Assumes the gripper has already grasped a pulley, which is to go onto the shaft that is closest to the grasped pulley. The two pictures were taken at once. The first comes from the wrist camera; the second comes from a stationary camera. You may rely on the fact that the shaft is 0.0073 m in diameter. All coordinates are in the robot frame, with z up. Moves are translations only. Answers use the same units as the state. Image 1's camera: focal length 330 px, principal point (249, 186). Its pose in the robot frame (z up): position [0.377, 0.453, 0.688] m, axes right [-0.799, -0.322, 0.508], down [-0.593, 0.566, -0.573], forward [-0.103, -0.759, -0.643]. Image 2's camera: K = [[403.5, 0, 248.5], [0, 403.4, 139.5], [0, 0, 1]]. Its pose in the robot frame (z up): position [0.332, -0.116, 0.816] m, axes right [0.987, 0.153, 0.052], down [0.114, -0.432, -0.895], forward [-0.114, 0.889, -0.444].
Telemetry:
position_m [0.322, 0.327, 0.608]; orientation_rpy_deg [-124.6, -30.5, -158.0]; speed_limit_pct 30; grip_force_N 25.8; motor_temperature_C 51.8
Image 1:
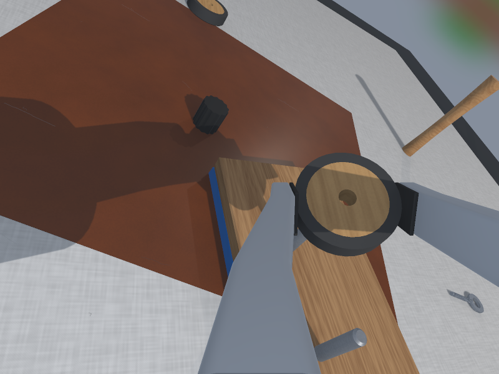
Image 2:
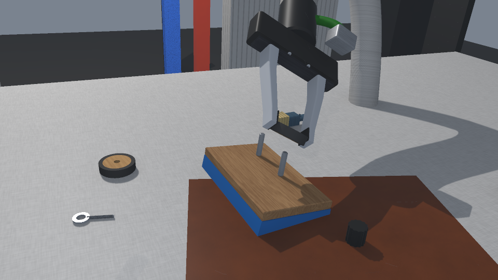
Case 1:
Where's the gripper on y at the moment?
0.327 m
